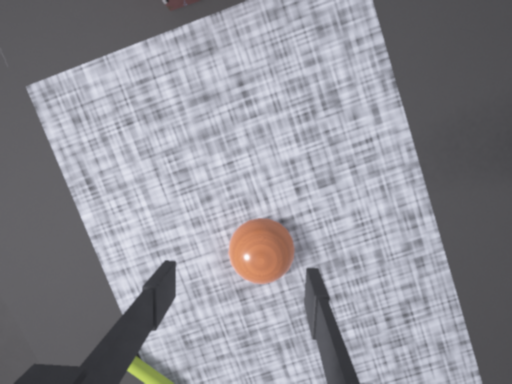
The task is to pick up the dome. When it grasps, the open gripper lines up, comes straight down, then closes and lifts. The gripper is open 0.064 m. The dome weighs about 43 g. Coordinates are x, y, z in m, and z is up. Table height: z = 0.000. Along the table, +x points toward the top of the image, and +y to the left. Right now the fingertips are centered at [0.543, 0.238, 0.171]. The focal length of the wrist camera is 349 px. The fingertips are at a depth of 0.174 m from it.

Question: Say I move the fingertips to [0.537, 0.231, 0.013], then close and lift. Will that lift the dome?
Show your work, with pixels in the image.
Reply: Open fingertips: [227, 220] and [294, 223]
Their height above the table: 0.013 m
Way in: clear.
The fingers overlap it by 0.010 m from their tips.
They meet a corner or a slope.
That's too steep for friction to hold.
Answer: No.
